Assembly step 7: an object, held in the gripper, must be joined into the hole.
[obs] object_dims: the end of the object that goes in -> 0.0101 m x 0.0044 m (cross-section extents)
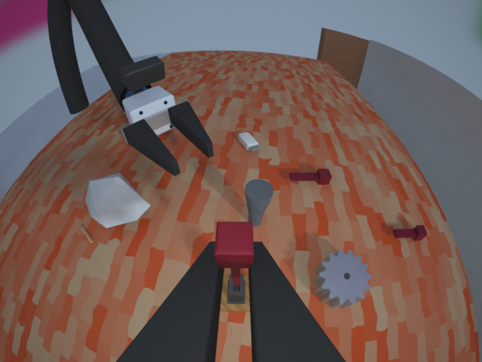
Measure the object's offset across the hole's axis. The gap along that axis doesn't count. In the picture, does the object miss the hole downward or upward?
It misses downward in the picture.

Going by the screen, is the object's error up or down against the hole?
The error is down on the screen.

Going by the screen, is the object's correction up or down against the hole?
The correction is up on the screen.
